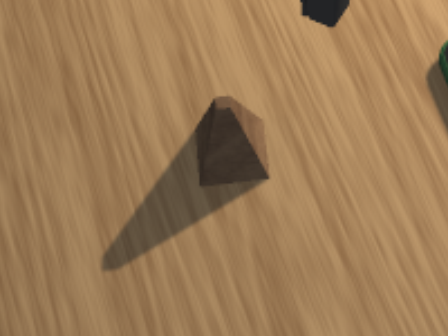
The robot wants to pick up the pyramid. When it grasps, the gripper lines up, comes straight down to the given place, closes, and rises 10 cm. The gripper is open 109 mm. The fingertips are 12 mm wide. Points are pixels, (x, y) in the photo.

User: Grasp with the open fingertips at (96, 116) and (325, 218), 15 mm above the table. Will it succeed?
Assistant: No.
